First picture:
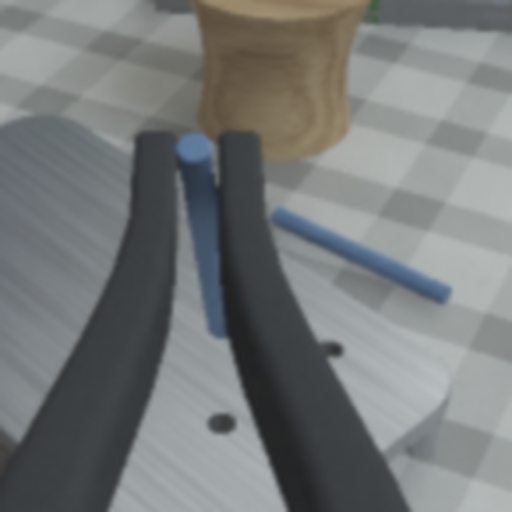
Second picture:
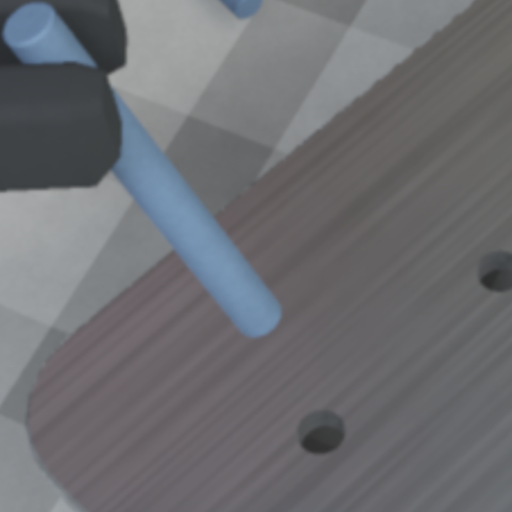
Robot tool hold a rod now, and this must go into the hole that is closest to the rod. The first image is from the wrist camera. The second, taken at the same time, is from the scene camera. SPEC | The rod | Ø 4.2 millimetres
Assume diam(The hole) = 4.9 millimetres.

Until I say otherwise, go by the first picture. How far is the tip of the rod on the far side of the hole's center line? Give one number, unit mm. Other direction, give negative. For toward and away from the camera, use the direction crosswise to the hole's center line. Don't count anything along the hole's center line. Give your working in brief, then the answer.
The first picture: leading end at [221, 327], hole at [221, 423]
The second picture: leading end at [260, 318], hole at [321, 431]
Let g be the gap along the axis, d the offset away from the first picture's camera, and s the offset to the right in the first picture
s ≈ -0.2 mm
In the first picture it looks 14.0 mm out along the axis: 0.69 g + 0.72 d = 14.0
In the second picture it looks -3.0 mm across the axis (right is positive): 0.97 d - 0.23 s = -3.0
Solving: g = 23.6 mm, d = -3.1 mm
=> -3.1
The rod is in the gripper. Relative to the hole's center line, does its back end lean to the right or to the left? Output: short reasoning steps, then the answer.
Leading end at [221, 327]
30 mm back along its center line: [202, 207]
If it were straight, that would be at [224, 157]
The difference has a component of 20.7 px to the left
At about 7.74 px/mm, that's 20.7 / 7.74 = 2.7 mm
Its back end leans asin(2.7 / 30) = 5° that way, so its leading end points to the right
=> Left
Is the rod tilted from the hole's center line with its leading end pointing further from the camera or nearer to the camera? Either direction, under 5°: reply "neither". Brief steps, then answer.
If it were straight, the rod would be seen about 48° from end-on
It's seen about 31° from end-on
Its back end leans 48 - 31 = 17° nearer to the camera, so its leading end points further from the camera
=> Further
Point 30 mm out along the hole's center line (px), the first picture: [224, 279]
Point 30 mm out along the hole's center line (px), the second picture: [286, 283]
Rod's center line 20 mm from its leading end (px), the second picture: [161, 192]
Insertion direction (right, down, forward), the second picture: [0.04, 0.52, 0.85]
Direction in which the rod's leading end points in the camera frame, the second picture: [0.33, 0.56, 0.76]
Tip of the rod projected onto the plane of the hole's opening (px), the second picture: [289, 430]
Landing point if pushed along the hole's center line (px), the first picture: [220, 437]
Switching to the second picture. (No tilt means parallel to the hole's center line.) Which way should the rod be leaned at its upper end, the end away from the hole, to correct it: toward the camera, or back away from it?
Toward the camera
